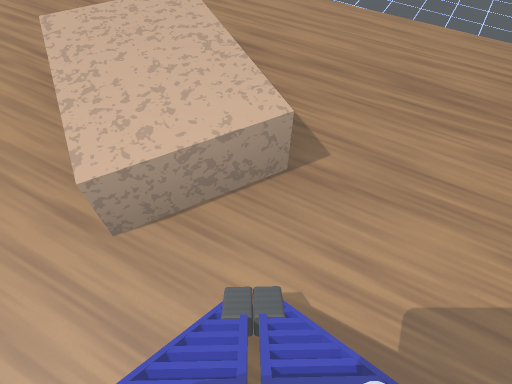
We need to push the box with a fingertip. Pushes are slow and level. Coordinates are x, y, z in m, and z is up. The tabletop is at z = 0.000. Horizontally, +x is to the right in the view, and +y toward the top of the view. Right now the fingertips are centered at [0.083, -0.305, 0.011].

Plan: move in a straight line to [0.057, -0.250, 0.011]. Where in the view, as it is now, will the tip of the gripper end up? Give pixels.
[191, 164]

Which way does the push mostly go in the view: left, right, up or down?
up

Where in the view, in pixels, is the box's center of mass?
[157, 89]

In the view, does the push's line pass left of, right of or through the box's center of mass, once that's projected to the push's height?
Through it

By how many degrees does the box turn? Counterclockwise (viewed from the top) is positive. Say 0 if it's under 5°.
0

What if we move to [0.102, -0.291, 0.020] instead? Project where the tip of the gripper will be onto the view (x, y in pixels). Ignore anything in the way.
[314, 243]
